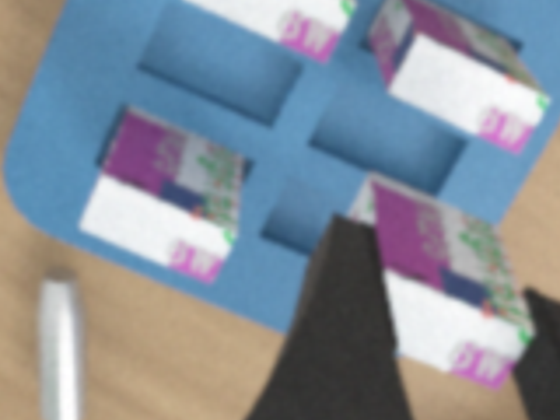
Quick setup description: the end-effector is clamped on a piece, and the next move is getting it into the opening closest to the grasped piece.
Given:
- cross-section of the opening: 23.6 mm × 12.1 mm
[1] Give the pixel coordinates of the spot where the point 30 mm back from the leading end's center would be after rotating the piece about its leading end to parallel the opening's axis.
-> (454, 337)
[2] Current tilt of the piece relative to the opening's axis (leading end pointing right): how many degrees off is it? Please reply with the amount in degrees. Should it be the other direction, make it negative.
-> 3
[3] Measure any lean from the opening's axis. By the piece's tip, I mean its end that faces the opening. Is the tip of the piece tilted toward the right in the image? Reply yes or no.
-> yes
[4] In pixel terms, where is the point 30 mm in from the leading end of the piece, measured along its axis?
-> (440, 332)
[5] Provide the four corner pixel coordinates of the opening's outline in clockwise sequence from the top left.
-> (339, 80), (469, 140), (434, 202), (305, 145)
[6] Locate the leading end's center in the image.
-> (421, 225)
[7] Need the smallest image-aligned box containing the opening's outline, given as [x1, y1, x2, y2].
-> [305, 80, 469, 202]
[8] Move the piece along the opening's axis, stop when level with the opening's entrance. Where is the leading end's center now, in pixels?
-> (403, 165)
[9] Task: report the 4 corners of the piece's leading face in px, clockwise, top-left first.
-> (370, 170), (498, 226), (469, 276), (343, 223)
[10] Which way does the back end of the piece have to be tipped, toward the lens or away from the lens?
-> Away from the lens
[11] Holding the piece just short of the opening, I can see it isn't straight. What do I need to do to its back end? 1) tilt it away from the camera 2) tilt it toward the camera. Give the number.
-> 1
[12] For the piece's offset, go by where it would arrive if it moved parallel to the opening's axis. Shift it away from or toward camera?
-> Toward
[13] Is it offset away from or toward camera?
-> Away
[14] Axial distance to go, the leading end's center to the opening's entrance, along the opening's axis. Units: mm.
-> 22.2 mm
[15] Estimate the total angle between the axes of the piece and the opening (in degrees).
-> 3°
